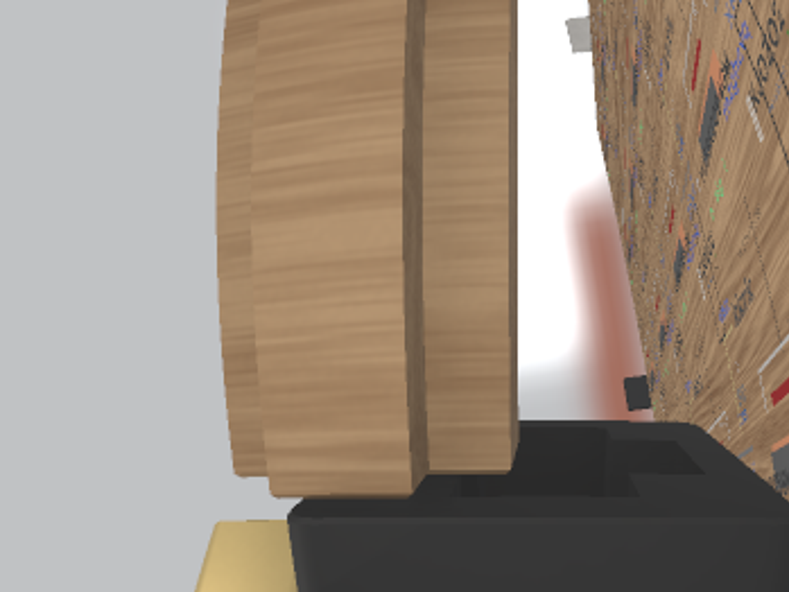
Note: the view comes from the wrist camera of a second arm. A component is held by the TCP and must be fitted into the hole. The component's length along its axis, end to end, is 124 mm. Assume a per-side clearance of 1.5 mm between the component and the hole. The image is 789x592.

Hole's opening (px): [544, 454]
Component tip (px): [381, 460]
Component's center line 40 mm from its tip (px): [374, 67]
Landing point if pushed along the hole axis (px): [381, 461]

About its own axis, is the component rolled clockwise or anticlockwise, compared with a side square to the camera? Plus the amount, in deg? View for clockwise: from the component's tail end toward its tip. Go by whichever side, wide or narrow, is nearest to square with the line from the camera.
Clockwise, 16°
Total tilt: 0°
